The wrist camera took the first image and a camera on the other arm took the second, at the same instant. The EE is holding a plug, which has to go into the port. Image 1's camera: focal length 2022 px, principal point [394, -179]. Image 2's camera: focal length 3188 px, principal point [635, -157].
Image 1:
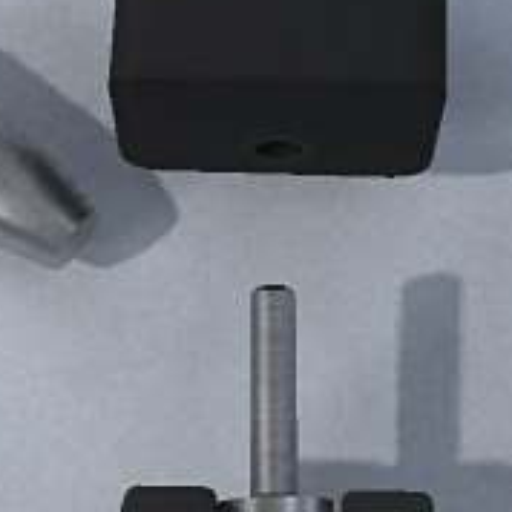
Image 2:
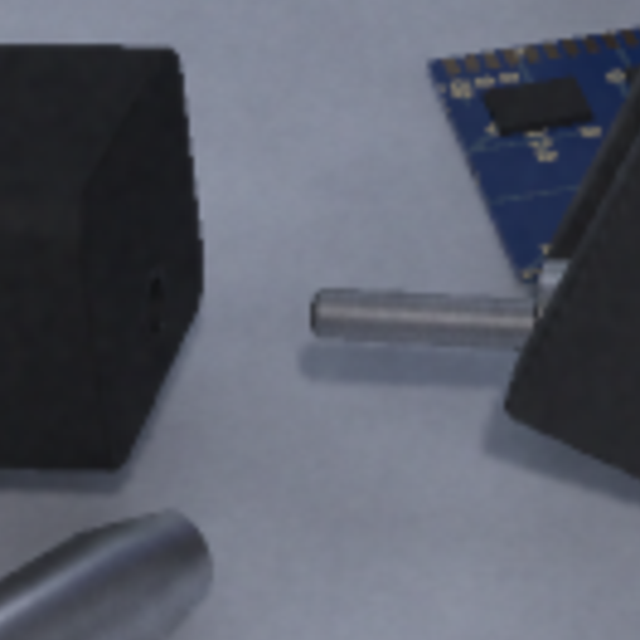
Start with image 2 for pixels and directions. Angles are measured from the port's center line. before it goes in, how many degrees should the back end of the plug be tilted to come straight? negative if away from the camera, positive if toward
+4°

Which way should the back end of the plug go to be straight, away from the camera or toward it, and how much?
Toward the camera, 4 degrees.

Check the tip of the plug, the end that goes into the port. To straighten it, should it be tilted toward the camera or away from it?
Away from it
